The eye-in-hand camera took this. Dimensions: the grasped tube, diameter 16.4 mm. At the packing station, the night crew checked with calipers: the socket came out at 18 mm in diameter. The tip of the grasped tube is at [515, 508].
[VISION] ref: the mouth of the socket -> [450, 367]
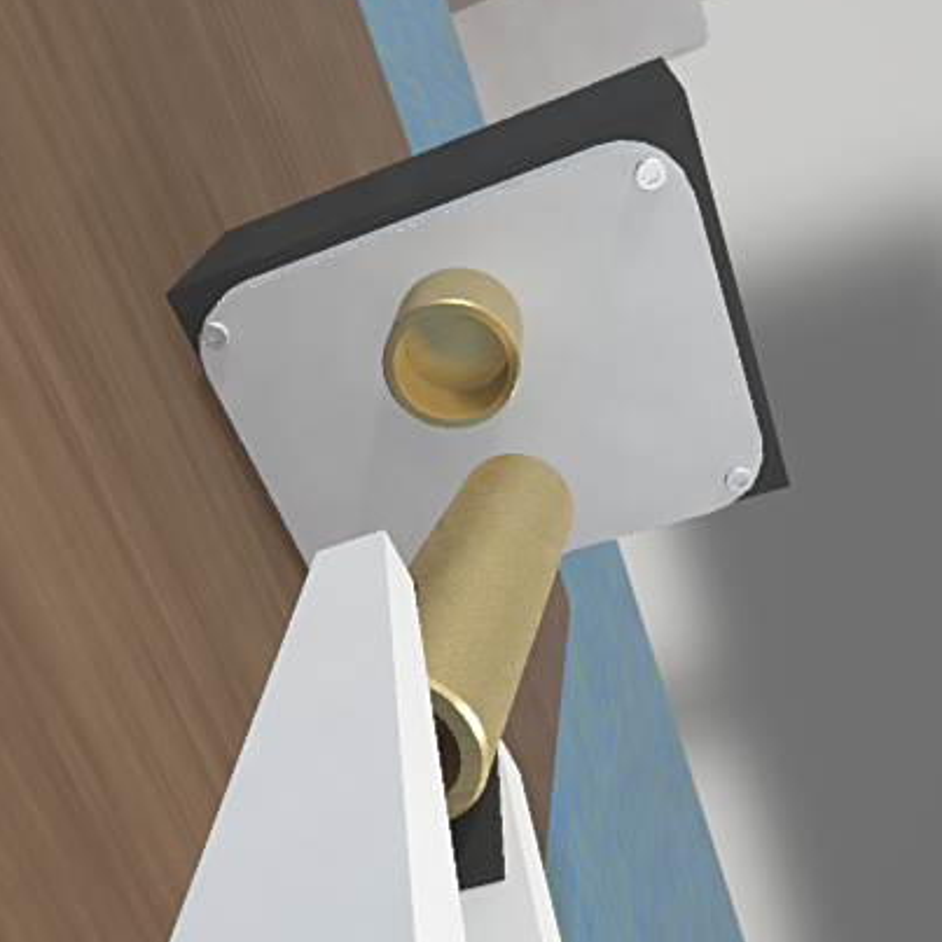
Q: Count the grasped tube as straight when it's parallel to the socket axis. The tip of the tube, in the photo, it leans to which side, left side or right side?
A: right
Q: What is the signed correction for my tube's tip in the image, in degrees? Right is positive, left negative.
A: -9°
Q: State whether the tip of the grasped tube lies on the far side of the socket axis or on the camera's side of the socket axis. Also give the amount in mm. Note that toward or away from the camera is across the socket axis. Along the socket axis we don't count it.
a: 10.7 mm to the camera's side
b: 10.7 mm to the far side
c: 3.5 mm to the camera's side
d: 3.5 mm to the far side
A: b
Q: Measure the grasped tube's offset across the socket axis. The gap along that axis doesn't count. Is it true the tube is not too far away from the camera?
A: No
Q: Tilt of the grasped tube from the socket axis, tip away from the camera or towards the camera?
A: Away
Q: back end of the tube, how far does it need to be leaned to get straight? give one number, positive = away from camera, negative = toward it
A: +8°
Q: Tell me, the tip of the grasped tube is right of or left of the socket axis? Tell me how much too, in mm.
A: 12.3 mm right
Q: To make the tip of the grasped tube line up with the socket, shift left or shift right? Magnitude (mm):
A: 12.3 mm left
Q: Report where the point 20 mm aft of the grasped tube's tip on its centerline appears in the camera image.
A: [488, 564]
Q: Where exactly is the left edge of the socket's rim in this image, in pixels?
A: [393, 360]
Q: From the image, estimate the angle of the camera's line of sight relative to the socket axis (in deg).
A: 23
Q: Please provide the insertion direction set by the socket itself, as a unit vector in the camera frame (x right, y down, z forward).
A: [0.12, -0.50, 0.86]
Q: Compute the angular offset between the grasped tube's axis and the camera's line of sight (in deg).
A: 23
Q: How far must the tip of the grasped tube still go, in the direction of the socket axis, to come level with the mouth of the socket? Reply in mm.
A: 22.3 mm
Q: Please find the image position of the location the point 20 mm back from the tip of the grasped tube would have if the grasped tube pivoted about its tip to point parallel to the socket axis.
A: [511, 588]
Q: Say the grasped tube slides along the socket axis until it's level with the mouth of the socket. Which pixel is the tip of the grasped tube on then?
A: [520, 438]
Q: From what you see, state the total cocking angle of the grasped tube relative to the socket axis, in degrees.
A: 12
